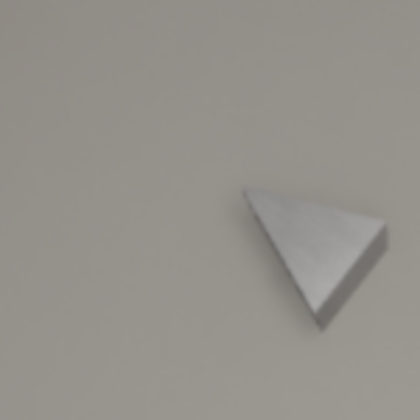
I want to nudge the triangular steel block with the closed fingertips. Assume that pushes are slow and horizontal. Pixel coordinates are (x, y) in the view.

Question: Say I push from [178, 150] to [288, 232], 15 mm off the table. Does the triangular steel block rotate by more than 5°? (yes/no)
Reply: no
